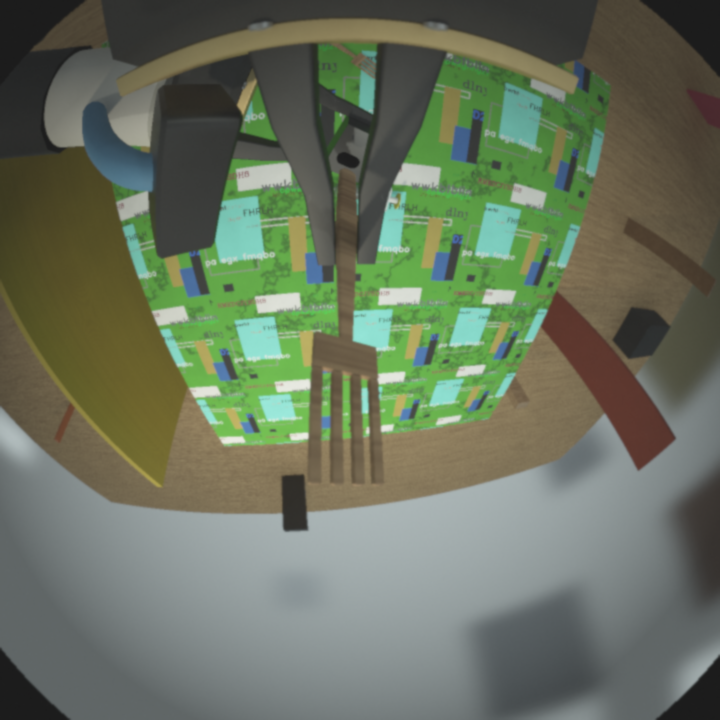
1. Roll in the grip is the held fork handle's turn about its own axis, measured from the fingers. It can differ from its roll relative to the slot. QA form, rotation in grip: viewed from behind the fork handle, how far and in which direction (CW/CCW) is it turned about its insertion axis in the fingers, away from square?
28° CW
